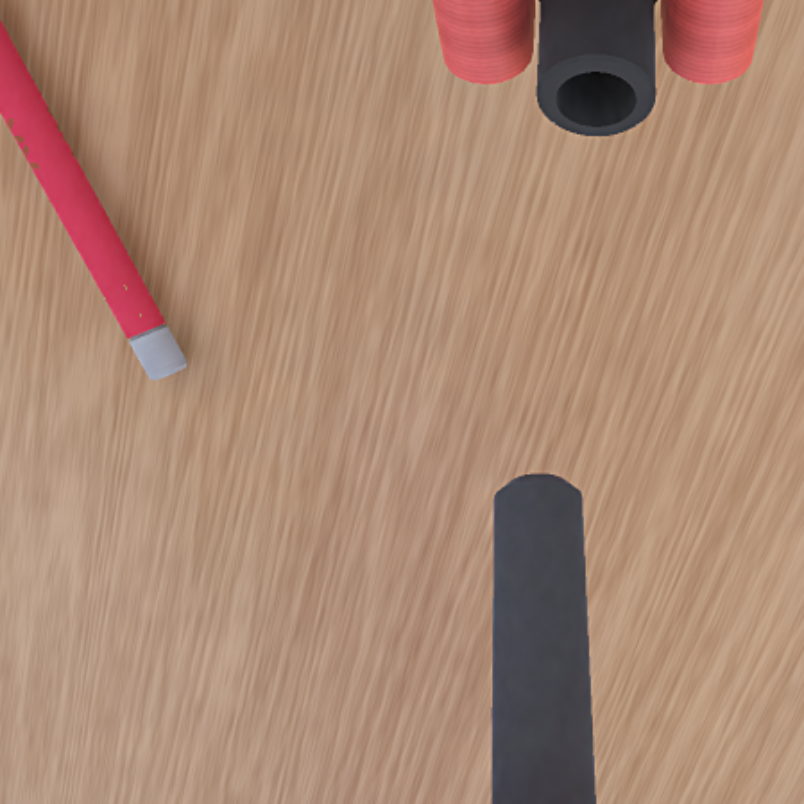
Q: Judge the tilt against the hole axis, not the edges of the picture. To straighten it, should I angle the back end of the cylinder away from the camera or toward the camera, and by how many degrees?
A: Away from the camera, 9 degrees
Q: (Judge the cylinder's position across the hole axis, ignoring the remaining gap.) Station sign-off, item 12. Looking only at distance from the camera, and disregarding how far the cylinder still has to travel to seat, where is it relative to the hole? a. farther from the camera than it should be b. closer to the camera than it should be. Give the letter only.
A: b
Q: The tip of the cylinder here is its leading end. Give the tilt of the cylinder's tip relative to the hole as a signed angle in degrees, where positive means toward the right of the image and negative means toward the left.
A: -3°
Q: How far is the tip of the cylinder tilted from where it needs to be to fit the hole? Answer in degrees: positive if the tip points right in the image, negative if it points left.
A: -3°
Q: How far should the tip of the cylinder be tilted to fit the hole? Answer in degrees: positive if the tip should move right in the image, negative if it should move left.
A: +3°
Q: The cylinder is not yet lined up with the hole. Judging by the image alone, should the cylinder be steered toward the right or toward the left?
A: Toward the right
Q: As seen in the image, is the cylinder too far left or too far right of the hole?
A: Too far left
